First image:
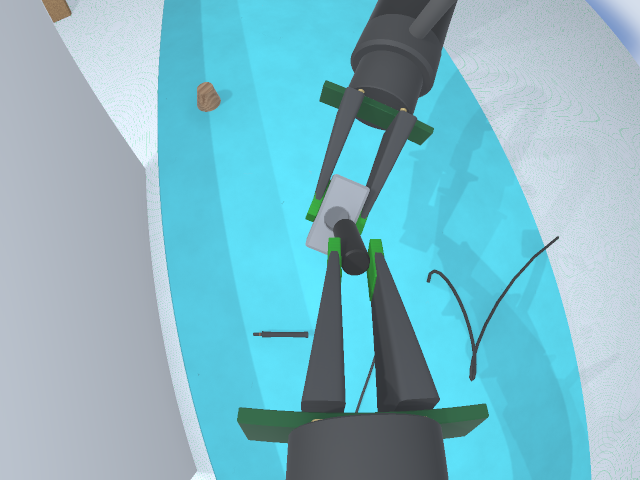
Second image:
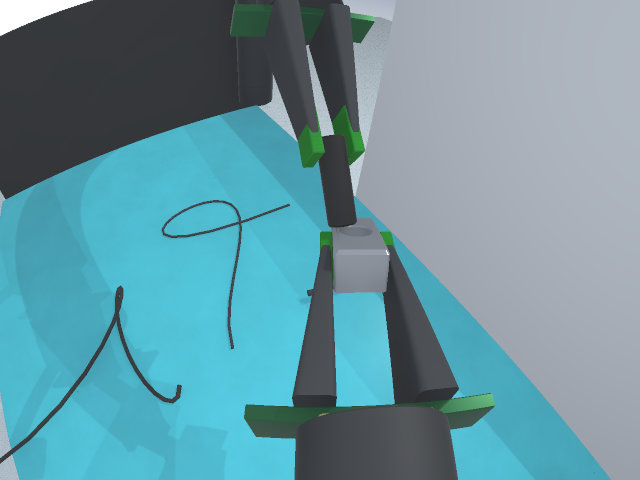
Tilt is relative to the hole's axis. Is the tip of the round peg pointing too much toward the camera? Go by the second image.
Yes
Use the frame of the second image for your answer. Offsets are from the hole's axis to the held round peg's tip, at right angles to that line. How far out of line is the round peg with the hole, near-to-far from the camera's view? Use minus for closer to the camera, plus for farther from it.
+3.2 mm
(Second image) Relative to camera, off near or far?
Far
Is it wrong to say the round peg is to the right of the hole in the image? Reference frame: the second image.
Yes
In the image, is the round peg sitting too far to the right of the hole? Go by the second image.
No
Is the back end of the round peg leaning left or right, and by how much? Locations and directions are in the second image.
Left, 9°
